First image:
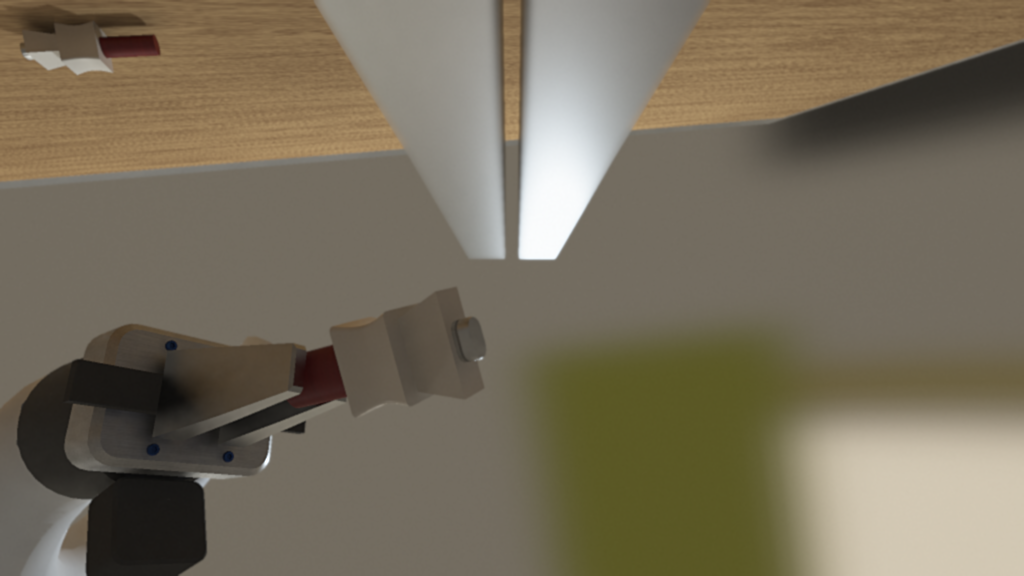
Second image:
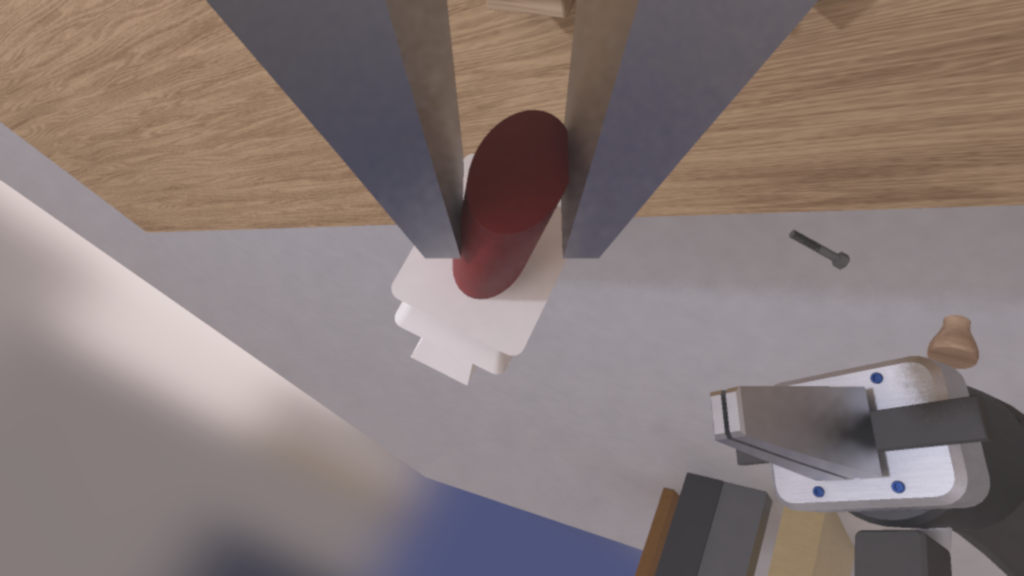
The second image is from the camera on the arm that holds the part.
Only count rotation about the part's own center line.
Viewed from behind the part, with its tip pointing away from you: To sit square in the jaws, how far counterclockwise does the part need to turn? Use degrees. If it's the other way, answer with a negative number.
26

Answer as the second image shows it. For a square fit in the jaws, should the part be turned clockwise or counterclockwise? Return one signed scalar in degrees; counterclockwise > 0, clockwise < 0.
26
